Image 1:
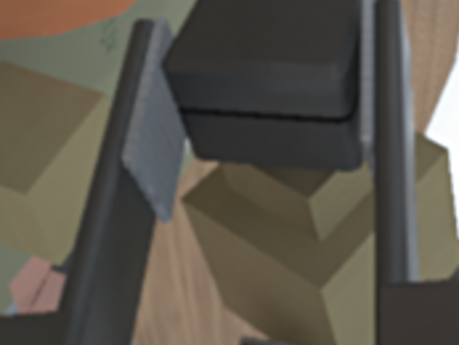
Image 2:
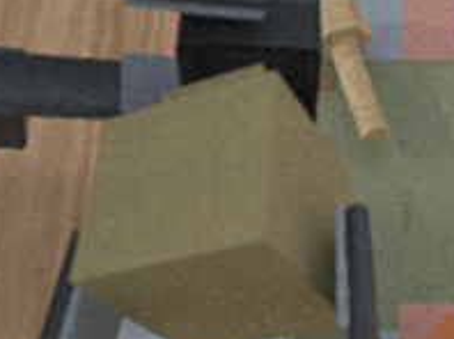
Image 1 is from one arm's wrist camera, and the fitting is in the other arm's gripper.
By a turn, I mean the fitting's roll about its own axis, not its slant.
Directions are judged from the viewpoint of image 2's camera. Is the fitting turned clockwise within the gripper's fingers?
No

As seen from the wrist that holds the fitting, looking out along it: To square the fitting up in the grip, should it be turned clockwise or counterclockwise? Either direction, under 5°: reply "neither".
Clockwise
